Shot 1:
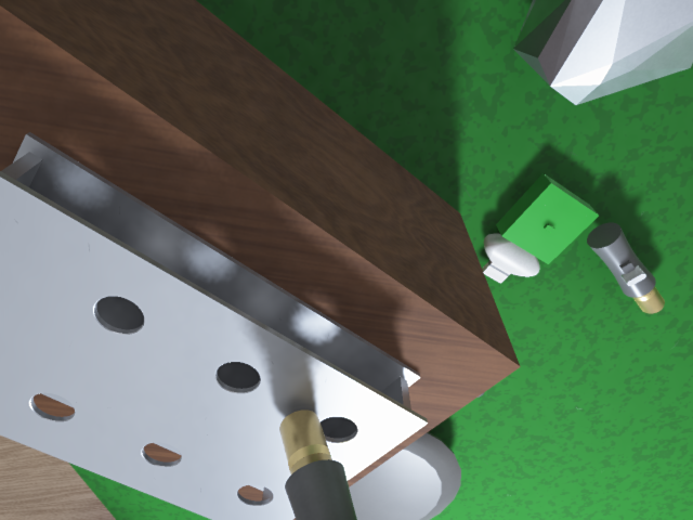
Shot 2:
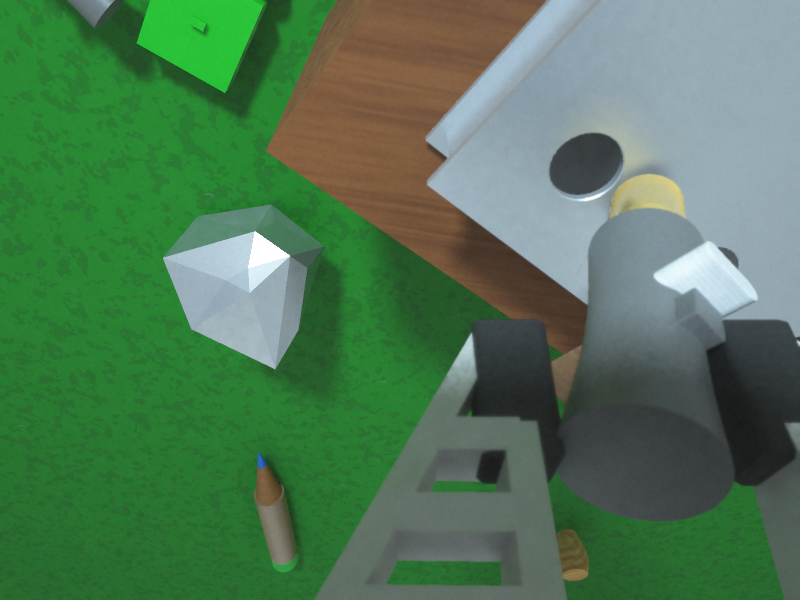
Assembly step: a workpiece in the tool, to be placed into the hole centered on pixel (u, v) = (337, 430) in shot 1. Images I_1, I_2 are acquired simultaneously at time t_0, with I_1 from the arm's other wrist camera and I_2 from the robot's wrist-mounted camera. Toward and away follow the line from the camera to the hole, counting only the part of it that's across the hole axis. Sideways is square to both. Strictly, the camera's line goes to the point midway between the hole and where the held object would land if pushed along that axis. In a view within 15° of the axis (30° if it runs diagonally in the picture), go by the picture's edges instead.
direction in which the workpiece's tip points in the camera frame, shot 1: [-0.31, -0.57, 0.76]
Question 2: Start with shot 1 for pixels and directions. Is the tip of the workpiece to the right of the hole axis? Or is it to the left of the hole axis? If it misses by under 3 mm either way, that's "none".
left
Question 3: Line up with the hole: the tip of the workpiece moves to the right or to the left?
right
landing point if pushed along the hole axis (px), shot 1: (299, 417)
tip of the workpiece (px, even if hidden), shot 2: (646, 204)
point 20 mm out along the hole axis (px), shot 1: (335, 499)
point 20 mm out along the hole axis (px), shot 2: (621, 239)
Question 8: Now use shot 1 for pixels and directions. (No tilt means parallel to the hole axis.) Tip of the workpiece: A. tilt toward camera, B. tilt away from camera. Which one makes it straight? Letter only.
B
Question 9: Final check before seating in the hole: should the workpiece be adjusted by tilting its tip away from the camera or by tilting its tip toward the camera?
It should be adjusted by tilting its tip 1.8° away from the camera.
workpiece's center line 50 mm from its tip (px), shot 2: (638, 438)
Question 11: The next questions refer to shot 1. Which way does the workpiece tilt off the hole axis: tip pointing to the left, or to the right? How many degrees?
left, 18.8°
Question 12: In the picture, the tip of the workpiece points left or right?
left
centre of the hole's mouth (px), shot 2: (586, 168)
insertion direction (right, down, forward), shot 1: [0.01, -0.55, 0.83]
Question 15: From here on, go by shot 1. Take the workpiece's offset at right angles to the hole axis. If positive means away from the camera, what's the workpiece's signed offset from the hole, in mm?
-4.6 mm
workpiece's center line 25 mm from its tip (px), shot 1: (324, 512)
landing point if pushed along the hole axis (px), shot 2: (643, 198)
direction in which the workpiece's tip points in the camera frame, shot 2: [0.33, -0.55, 0.76]
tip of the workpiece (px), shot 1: (298, 422)
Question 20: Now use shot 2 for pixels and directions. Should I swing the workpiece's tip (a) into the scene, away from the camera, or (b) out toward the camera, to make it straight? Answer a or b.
b
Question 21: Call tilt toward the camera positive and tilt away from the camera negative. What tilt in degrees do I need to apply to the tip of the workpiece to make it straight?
+13.7°
